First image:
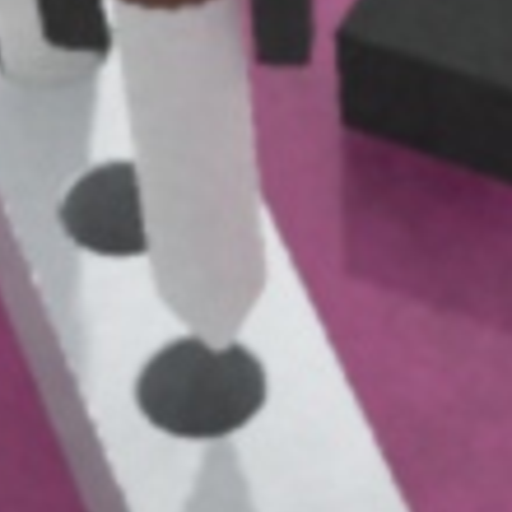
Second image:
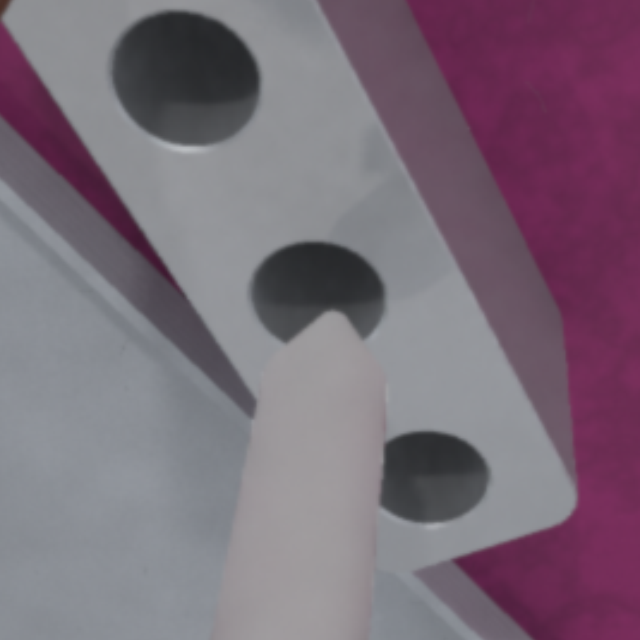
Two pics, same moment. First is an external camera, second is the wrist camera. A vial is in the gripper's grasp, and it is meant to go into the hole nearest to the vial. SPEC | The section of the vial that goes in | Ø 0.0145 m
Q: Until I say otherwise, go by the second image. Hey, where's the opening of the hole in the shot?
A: (318, 300)
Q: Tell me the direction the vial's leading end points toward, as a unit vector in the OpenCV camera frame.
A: [0.00, -0.58, 0.81]
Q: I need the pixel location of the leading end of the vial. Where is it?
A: (333, 323)
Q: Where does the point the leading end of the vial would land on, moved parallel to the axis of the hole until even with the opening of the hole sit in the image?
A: (338, 288)
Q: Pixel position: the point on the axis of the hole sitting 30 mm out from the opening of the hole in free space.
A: (294, 454)
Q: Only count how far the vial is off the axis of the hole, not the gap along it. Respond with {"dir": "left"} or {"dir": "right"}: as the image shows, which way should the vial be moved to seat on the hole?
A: {"dir": "left"}
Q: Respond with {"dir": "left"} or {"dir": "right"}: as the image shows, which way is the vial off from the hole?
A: {"dir": "right"}
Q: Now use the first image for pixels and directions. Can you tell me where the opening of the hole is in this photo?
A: (201, 385)
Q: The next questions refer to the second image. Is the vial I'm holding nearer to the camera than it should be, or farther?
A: It's nearer than it should be.
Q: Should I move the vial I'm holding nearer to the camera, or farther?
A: I should move it farther.
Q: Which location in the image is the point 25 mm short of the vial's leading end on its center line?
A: (315, 456)
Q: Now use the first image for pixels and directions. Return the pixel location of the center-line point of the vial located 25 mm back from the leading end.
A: (202, 214)
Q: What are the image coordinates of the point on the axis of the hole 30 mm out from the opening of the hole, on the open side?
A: (181, 237)
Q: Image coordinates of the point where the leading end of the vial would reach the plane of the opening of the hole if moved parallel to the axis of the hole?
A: (222, 374)
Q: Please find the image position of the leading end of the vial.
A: (218, 339)
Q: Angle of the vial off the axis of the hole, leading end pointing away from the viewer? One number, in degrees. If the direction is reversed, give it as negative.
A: 0
